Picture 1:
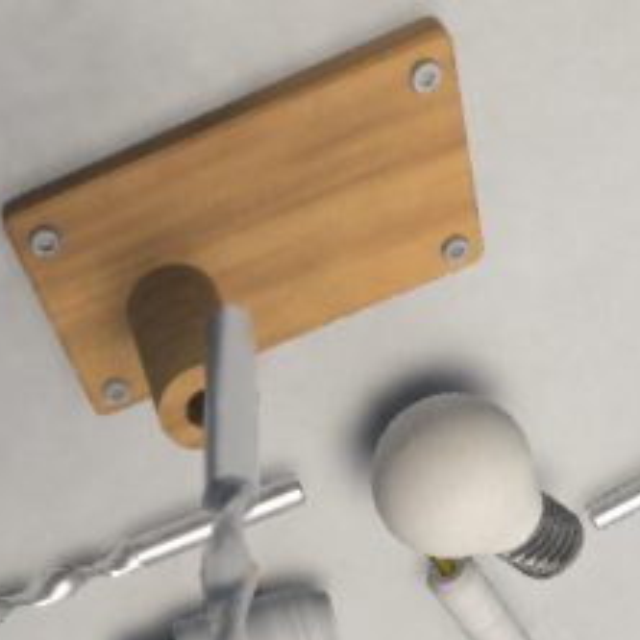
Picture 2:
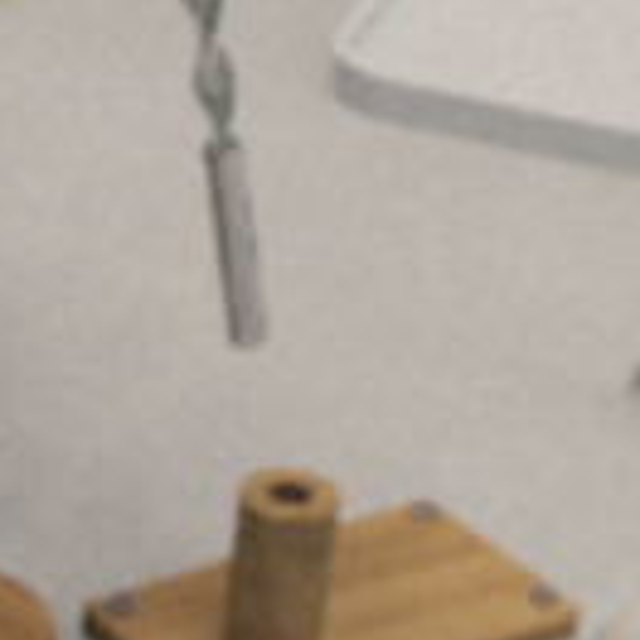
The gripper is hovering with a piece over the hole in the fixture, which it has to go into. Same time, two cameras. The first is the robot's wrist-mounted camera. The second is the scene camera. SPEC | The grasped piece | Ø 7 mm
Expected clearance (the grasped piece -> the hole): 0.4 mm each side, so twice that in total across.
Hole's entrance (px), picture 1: (208, 408)
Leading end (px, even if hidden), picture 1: (230, 325)
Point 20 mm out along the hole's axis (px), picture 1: (236, 486)
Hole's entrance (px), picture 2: (290, 493)
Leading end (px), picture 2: (248, 341)
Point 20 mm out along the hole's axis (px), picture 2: (303, 387)
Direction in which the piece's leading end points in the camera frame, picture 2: [0.13, 0.86, 0.48]
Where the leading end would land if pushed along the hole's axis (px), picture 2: (239, 419)
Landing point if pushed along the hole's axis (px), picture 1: (207, 267)
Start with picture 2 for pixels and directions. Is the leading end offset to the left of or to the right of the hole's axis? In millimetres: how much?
9.9 mm left
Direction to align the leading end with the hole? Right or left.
Right
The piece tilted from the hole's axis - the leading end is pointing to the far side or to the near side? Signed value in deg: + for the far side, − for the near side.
5
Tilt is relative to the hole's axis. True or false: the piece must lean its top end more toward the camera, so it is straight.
False
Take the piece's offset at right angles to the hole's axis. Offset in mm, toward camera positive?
-22.9 mm
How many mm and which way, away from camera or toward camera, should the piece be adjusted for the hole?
22.9 mm toward the camera.
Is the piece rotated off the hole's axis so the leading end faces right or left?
Right
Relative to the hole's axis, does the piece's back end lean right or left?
Left
